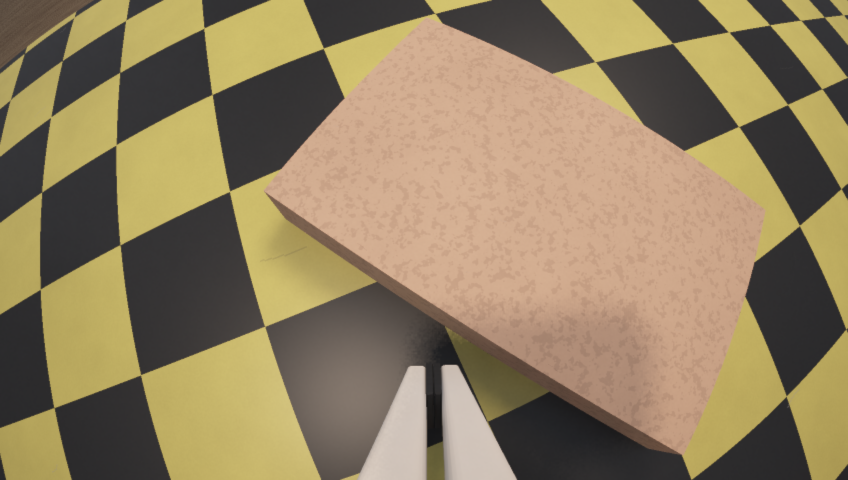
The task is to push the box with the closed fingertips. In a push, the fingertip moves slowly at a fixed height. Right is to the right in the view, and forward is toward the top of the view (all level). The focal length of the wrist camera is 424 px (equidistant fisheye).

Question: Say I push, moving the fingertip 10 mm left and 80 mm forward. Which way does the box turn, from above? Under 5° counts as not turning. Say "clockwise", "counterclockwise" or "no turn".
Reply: clockwise

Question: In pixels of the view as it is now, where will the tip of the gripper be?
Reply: [405, 156]

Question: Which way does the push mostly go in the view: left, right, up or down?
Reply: up

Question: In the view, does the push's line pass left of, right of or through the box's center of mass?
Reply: Left of it

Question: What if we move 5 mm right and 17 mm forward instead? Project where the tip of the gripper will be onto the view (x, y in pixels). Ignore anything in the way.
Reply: [448, 326]

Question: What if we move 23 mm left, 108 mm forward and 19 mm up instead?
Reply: [369, 66]

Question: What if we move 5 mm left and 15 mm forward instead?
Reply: [418, 334]

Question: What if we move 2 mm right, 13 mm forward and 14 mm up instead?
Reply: [441, 333]

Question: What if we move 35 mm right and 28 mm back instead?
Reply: [545, 463]

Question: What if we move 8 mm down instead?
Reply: [433, 381]

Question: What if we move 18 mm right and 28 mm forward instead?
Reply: [489, 294]
